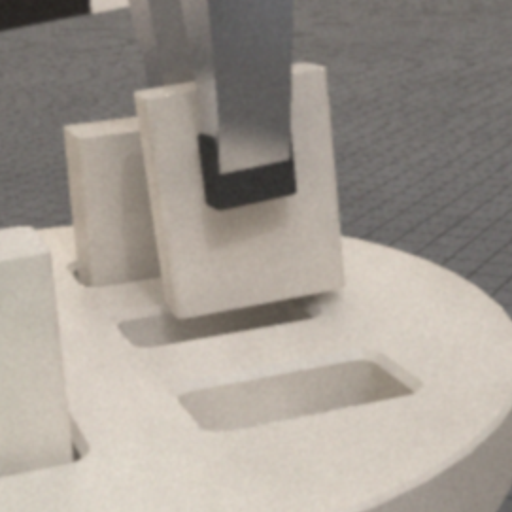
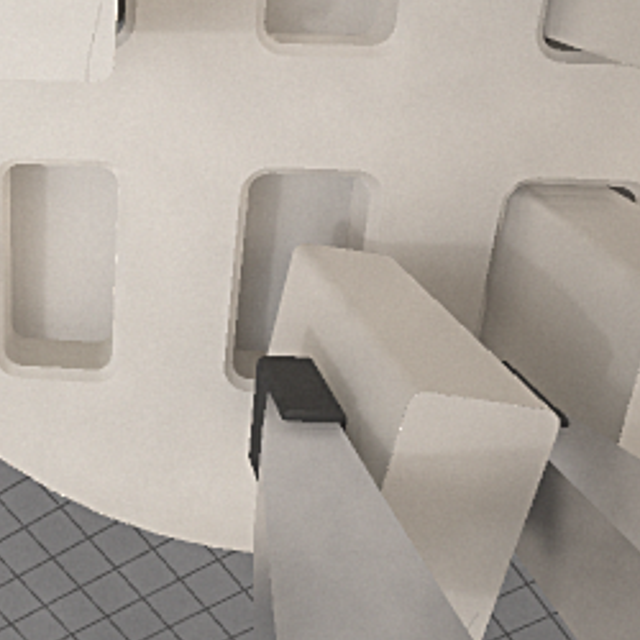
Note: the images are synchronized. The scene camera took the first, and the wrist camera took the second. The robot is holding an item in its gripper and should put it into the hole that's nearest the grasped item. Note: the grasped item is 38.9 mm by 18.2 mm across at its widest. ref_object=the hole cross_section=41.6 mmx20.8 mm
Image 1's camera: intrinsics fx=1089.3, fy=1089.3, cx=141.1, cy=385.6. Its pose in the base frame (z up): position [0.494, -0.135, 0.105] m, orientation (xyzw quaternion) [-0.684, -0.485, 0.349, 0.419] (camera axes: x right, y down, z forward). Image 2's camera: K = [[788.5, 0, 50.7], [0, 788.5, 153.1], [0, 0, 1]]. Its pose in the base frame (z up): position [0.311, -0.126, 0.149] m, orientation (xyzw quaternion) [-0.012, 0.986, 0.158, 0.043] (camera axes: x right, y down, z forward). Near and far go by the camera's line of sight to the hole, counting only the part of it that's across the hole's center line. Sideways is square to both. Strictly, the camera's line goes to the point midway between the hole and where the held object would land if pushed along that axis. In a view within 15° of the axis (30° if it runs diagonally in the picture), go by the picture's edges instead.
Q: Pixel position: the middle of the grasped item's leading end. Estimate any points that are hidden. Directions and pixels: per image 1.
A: (253, 293)
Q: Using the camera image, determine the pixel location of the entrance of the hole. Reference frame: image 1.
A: (214, 315)
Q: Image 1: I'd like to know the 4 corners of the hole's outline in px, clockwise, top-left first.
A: (112, 315), (281, 286), (319, 314), (138, 346)
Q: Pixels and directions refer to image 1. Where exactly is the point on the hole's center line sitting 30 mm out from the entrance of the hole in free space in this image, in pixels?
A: (208, 182)
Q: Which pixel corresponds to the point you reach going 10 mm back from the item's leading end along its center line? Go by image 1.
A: (248, 250)
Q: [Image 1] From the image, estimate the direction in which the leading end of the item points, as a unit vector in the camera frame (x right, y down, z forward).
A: [0.15, 0.92, 0.36]
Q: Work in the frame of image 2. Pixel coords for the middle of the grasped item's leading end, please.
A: (320, 348)
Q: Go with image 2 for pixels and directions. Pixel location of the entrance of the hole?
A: (300, 287)
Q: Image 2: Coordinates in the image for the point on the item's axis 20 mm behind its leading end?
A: (360, 411)
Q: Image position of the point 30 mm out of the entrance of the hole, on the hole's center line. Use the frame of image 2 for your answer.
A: (344, 386)
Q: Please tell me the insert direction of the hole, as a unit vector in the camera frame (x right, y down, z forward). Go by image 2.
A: [0.09, -0.31, 0.95]
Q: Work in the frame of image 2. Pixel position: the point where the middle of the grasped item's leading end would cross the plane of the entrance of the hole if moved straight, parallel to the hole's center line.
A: (317, 342)
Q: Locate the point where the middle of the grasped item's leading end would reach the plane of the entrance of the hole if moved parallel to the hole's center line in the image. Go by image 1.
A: (253, 301)
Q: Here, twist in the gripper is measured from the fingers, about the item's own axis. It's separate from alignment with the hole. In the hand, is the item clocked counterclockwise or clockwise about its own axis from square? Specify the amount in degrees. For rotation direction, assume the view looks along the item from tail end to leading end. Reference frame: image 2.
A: 8.2° clockwise
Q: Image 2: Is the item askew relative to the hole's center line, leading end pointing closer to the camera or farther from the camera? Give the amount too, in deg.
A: 1.5° farther
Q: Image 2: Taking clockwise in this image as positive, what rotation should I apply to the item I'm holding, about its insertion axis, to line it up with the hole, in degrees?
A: -8.2°
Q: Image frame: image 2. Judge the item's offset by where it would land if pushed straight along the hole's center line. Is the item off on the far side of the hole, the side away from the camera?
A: Yes
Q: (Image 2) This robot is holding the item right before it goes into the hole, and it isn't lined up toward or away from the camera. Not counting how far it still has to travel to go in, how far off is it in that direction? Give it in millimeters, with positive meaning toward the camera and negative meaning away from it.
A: -12 mm
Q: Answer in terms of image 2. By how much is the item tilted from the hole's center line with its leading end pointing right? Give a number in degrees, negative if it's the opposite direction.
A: -5.2
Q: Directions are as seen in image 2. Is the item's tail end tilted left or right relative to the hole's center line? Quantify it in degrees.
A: 5.2° right
